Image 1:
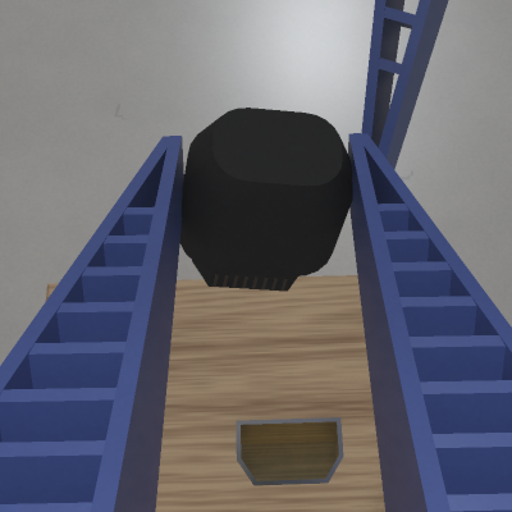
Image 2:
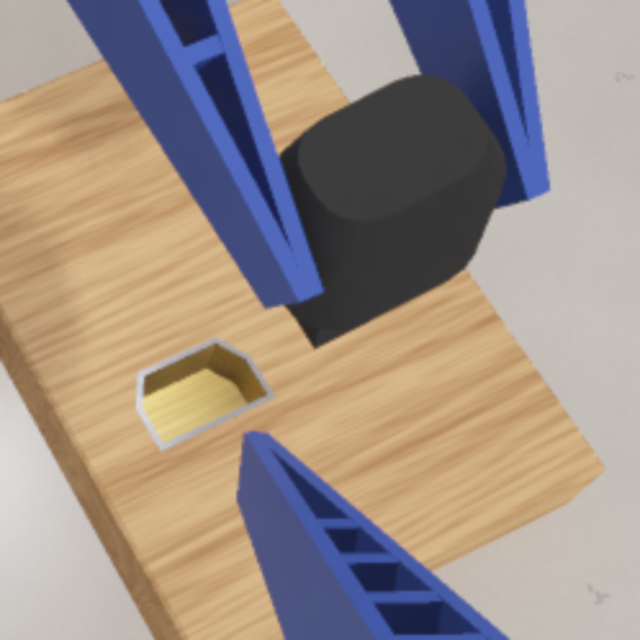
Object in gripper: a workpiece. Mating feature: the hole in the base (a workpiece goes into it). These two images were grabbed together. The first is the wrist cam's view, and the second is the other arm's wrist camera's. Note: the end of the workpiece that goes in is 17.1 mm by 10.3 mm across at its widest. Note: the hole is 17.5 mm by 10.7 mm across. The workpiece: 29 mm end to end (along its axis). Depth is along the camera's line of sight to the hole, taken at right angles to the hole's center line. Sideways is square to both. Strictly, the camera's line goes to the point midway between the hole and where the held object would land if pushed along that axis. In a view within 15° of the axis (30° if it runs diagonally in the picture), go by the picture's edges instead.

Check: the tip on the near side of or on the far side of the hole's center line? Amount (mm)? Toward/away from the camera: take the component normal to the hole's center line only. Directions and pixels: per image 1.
far side, 11.4 mm

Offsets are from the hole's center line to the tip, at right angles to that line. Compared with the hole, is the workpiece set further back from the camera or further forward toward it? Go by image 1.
Further back

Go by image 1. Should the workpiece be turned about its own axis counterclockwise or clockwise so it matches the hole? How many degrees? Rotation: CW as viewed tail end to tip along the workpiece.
counterclockwise, 1 degree

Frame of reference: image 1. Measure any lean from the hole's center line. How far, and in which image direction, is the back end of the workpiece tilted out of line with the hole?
9° to the right

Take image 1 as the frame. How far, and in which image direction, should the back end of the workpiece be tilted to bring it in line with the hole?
9° to the left

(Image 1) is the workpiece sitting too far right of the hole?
no

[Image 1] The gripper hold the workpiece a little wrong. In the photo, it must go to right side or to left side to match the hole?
Right side

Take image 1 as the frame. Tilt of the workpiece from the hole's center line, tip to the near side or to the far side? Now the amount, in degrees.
far side, 1 degree
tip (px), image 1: (248, 260)
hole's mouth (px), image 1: (289, 451)
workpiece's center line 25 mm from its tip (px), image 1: (273, 164)
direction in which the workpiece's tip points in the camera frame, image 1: [-0.17, 0.58, 0.80]
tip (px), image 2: (357, 280)
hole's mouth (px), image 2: (197, 389)
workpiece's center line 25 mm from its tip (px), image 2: (386, 169)
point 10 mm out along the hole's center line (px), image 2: (208, 359)
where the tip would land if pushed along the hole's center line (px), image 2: (275, 436)
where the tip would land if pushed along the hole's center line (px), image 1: (253, 393)

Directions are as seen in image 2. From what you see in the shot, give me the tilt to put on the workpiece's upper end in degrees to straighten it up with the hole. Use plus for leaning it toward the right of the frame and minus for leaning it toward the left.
6°

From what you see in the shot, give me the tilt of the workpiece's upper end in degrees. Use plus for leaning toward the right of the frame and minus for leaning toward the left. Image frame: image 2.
-6°

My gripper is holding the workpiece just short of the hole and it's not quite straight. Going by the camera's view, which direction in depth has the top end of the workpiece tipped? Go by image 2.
Toward the camera

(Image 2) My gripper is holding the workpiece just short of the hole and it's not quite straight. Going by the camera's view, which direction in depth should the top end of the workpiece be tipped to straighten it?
Away from the camera
